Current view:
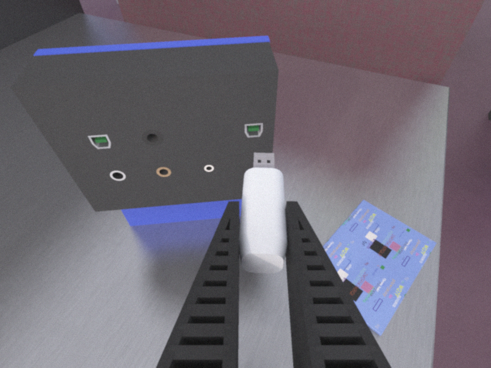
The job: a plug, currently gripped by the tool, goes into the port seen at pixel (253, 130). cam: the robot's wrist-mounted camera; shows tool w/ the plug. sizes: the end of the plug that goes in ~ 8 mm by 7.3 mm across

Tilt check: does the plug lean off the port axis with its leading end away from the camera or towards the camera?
Away
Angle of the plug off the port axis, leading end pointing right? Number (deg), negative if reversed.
7
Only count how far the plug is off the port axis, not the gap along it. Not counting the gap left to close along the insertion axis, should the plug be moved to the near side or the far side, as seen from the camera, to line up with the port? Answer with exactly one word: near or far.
far
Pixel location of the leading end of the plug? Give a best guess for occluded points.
x=263, y=159
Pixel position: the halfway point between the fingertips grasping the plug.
x=262, y=211
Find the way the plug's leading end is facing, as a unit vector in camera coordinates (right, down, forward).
[0.05, -0.68, 0.73]
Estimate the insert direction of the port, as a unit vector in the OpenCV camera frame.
[-0.10, -0.75, 0.65]
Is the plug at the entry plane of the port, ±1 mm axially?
No
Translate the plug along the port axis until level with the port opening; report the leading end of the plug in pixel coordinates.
x=249, y=86
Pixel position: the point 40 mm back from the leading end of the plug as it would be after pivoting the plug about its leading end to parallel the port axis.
x=280, y=247
